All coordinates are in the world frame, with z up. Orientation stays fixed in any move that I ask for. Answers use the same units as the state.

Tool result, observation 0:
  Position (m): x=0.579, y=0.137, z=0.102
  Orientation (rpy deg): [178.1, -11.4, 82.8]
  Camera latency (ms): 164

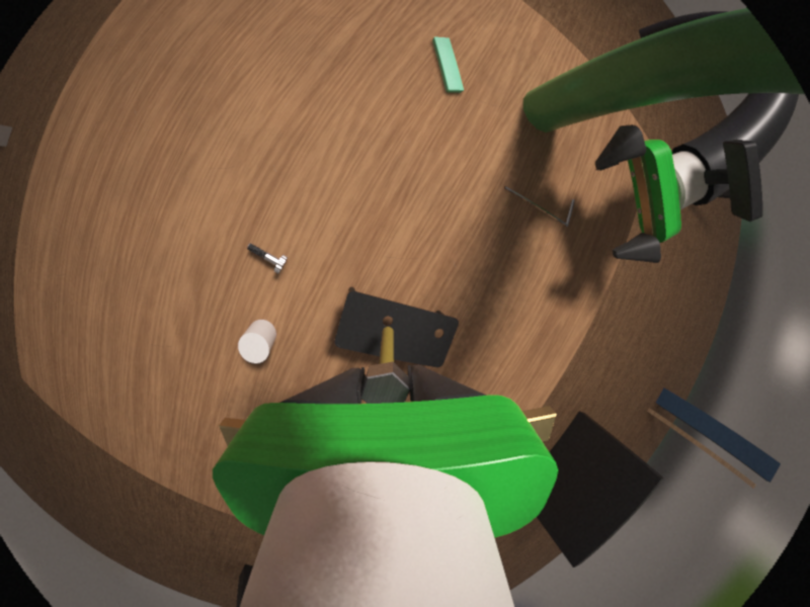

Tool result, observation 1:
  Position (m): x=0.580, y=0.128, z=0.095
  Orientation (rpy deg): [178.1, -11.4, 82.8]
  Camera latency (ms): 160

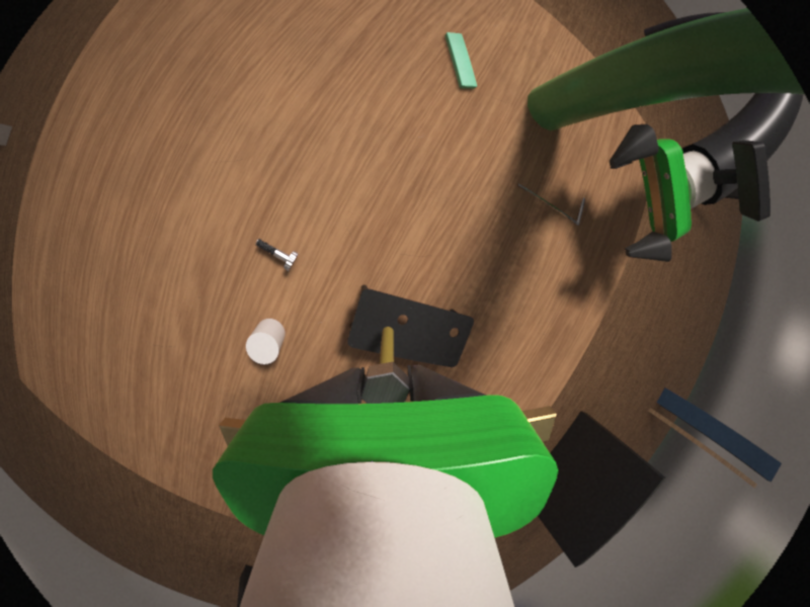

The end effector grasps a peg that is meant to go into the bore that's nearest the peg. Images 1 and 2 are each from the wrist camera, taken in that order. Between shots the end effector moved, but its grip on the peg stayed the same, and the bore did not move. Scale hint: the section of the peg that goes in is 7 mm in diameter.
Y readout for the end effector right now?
0.128
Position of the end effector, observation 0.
x=0.579, y=0.137, z=0.102
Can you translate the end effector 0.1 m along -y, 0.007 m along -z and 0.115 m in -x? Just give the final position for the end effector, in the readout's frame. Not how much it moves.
x=0.465, y=0.028, z=0.088
